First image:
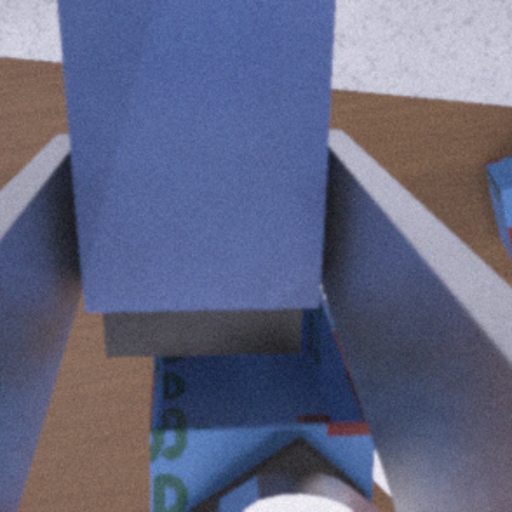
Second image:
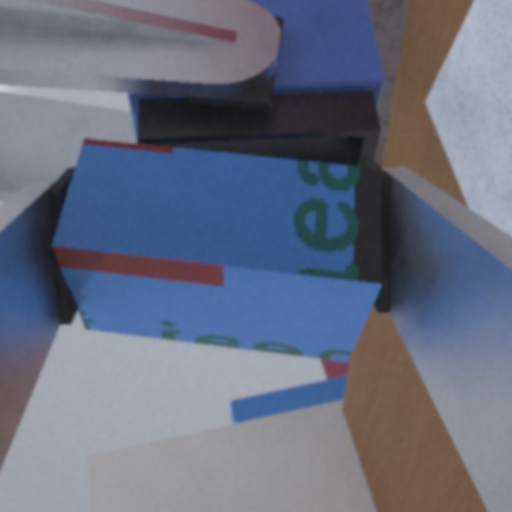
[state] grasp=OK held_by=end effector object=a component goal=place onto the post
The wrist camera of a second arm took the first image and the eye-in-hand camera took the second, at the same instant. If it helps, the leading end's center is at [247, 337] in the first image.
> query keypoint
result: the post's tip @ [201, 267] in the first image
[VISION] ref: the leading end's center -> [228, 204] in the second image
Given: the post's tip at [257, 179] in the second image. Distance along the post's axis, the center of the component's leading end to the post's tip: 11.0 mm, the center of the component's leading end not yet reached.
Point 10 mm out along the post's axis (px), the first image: [202, 312]
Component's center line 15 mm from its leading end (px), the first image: [246, 410]
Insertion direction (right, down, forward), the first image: [-0.01, -0.93, -0.37]
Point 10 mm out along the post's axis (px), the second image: [260, 221]
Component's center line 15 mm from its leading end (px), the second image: [218, 279]
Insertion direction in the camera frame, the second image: [-0.03, -0.79, 0.61]
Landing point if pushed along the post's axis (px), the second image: [226, 156]
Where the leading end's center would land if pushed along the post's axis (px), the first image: [248, 287]
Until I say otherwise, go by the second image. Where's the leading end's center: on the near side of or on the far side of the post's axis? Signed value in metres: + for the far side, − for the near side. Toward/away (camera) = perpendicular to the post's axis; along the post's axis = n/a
-0.0083
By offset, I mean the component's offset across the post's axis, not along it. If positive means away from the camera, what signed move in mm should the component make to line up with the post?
+8.3 mm
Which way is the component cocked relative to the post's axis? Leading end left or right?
Right
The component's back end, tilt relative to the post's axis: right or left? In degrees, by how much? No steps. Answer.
9 deg left
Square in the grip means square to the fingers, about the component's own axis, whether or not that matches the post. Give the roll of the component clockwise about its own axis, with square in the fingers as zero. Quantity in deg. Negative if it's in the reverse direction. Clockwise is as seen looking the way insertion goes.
1
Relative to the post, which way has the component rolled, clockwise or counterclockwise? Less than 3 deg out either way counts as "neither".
neither
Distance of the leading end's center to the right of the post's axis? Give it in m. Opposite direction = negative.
-0.0058
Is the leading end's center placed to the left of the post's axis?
Yes
